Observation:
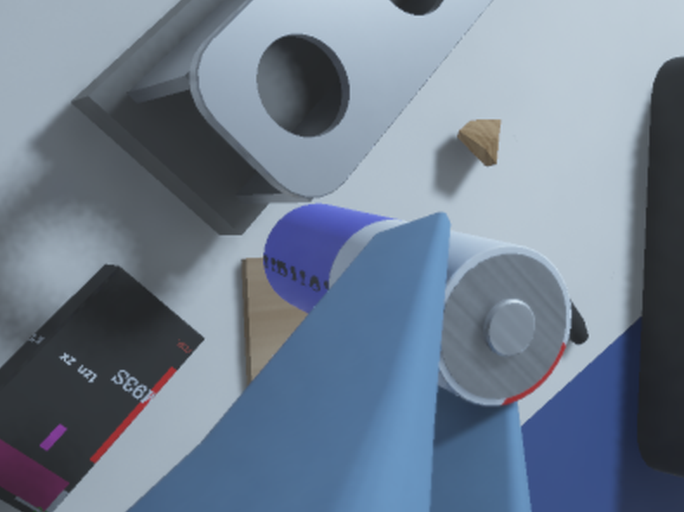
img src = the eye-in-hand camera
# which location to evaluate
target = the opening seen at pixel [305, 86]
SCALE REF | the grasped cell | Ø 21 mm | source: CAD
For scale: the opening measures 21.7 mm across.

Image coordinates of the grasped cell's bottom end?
(317, 256)
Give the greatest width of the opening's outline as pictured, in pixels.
107 px
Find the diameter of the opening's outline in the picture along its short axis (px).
89 px
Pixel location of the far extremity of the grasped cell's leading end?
(367, 249)
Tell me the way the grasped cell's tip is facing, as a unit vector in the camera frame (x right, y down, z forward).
[-0.58, -0.14, 0.80]
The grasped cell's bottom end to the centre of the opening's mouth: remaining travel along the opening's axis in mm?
15.4 mm
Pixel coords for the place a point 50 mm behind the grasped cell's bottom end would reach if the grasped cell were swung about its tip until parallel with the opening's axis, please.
(484, 267)
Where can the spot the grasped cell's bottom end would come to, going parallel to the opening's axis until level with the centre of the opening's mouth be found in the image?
(279, 254)
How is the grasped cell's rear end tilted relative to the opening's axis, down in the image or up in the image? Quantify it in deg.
down, 4°
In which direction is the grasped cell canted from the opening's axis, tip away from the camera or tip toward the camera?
away
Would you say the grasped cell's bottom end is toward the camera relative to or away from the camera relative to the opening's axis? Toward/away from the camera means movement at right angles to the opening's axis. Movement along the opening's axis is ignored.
toward
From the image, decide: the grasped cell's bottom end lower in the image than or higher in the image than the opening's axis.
lower
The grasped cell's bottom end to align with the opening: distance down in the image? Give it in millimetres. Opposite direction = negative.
-34.6
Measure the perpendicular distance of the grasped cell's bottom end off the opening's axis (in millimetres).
36.3 mm
